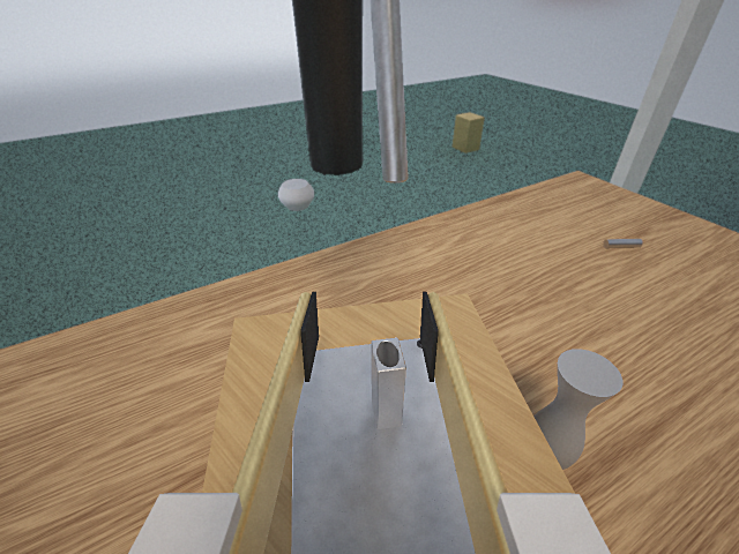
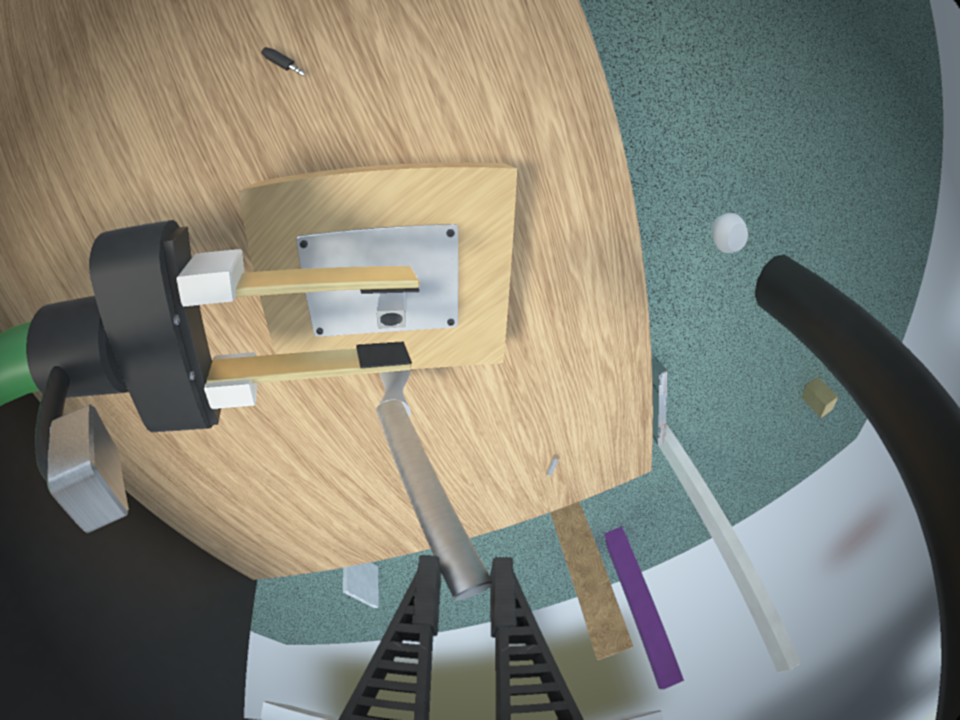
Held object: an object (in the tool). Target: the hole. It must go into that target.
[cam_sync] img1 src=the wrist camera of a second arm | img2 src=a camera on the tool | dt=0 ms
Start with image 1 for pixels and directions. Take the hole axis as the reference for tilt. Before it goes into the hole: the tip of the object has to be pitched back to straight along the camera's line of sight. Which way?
Away from the lens

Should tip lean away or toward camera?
away

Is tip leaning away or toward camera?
toward

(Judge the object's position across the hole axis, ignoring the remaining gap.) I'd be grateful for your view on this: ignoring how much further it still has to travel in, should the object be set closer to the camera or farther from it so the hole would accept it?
closer

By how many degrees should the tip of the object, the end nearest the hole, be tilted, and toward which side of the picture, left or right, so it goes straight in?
5° to the left

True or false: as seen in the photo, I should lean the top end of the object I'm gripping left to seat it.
False
